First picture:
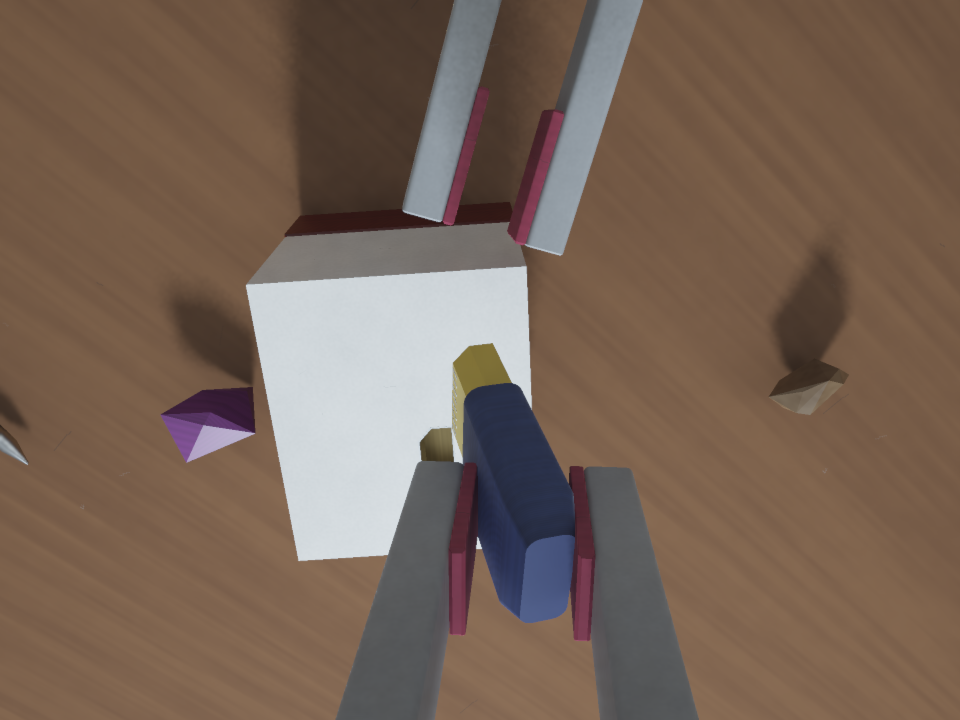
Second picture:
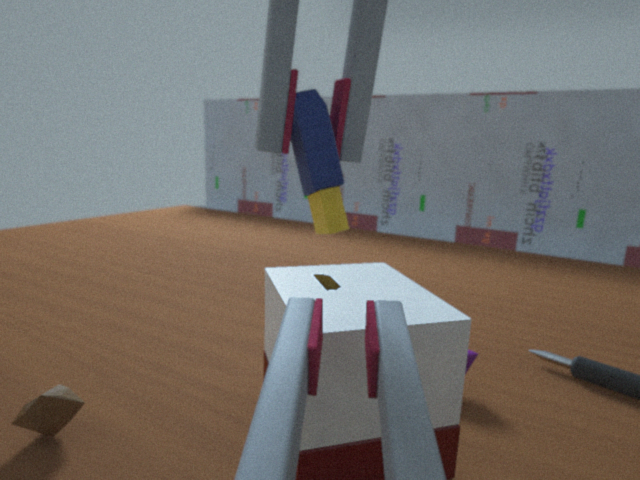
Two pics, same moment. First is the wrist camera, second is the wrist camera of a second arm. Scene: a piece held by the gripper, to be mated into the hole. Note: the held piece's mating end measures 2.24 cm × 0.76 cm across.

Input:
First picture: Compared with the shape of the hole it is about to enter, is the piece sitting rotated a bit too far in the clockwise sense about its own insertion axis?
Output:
Yes
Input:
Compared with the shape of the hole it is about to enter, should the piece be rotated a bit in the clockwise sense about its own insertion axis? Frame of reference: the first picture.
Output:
No
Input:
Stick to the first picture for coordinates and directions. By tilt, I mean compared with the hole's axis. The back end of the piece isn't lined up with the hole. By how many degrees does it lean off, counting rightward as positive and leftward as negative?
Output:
+13.3°
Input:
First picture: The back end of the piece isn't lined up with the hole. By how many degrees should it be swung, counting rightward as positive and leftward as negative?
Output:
-13.3°
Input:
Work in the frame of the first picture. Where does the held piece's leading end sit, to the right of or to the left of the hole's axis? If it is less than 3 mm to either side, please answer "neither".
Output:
Right
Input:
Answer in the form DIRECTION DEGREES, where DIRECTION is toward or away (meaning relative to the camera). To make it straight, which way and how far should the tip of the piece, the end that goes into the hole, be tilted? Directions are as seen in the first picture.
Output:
away 11.4
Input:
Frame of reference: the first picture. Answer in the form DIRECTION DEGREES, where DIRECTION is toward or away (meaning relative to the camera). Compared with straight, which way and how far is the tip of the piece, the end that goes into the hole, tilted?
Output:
toward 11.4
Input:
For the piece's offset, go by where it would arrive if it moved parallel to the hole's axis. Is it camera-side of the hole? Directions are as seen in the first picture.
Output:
Yes.
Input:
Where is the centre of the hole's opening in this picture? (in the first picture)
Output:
(438, 468)
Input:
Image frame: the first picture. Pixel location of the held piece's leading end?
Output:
(471, 392)
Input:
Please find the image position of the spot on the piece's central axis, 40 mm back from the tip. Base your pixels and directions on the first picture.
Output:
(534, 548)
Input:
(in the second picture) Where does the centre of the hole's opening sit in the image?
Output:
(327, 281)
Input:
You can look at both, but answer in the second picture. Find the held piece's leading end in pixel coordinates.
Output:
(332, 231)
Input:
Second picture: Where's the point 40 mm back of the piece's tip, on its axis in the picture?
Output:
(305, 116)
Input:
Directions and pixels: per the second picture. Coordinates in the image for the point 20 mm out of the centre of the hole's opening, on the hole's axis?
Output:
(328, 237)
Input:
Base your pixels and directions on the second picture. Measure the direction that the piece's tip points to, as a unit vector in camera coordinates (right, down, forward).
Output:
[0.23, 0.97, 0.07]
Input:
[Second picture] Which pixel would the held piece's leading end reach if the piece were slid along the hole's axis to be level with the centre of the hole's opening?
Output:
(329, 312)
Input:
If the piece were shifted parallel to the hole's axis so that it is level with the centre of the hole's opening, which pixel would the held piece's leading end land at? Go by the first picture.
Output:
(469, 335)
